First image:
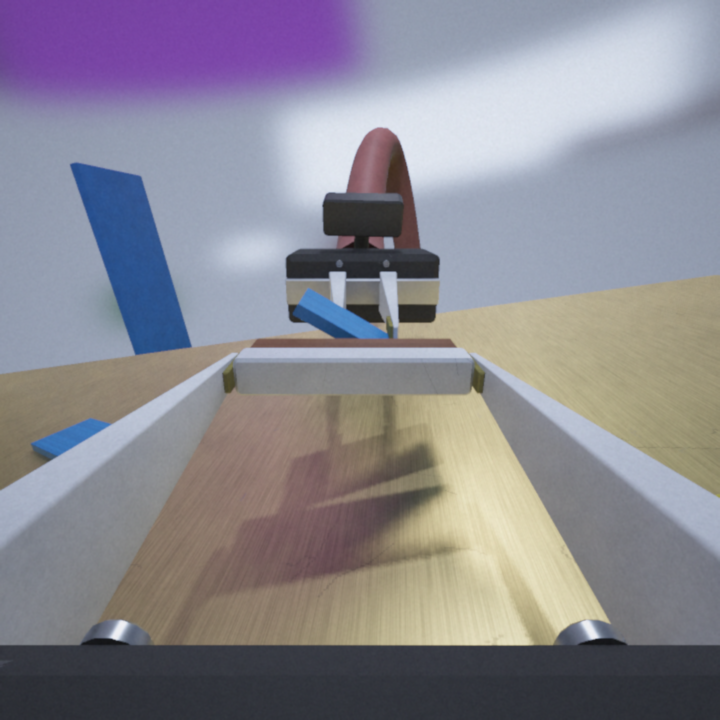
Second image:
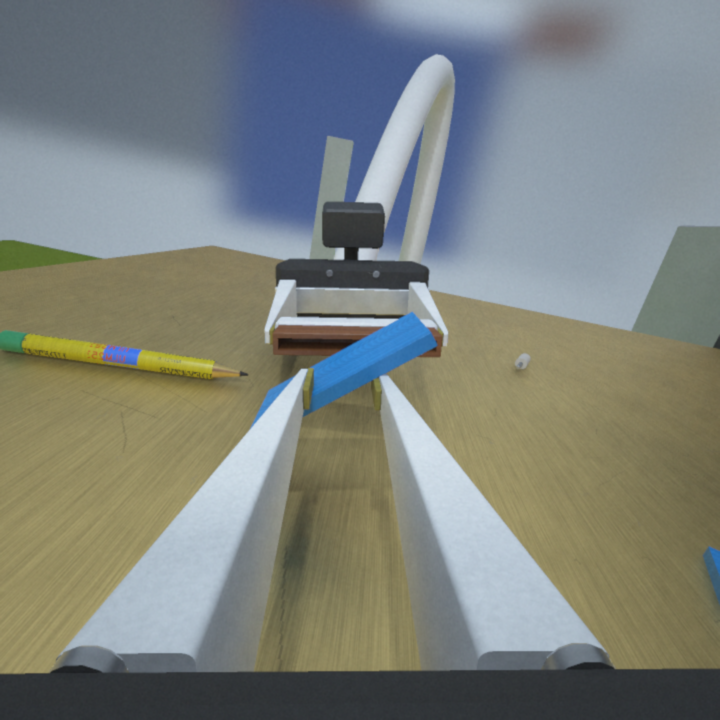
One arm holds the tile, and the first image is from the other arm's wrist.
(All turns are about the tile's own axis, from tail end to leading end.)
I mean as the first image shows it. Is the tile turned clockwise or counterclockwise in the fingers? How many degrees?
clockwise, 30.6°
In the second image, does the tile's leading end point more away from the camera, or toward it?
away
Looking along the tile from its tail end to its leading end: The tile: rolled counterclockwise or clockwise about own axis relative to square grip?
counterclockwise
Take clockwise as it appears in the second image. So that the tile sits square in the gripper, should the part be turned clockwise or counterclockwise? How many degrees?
clockwise, 30.6°
